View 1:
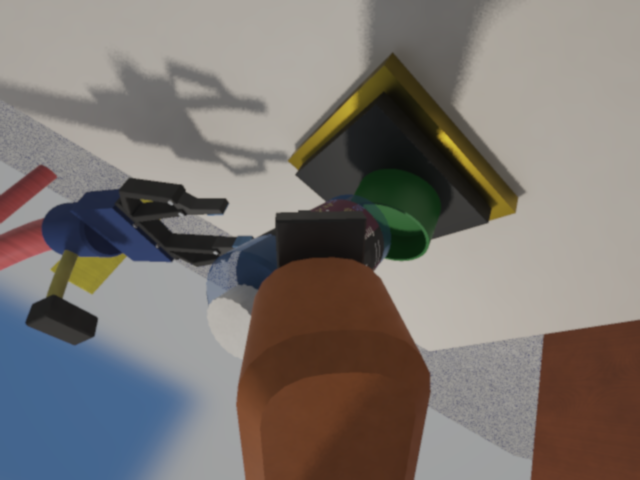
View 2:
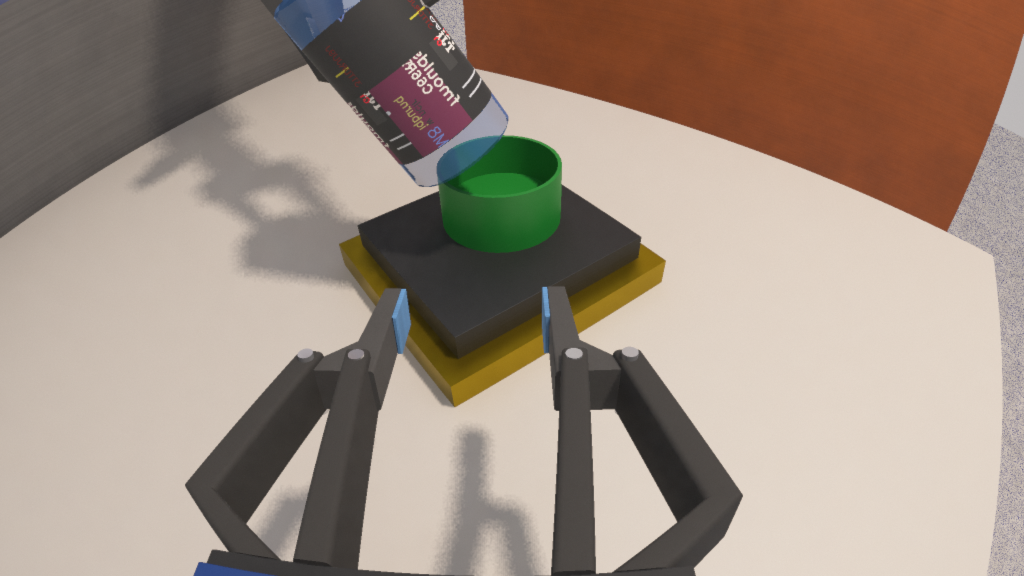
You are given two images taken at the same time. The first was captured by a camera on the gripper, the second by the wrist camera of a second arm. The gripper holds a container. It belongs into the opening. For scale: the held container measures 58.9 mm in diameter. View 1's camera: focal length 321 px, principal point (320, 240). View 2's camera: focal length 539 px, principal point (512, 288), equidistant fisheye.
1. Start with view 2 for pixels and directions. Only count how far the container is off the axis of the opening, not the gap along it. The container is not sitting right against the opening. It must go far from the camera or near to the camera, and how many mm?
Far from the camera, by 14 mm.

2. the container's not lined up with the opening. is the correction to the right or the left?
to the right

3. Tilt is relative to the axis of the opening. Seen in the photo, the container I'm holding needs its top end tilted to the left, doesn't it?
No

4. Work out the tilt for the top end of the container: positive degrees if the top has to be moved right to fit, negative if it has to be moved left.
+31.2°

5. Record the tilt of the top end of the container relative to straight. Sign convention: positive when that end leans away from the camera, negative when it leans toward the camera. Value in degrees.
5.6°

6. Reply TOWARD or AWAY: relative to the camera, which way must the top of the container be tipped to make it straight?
TOWARD
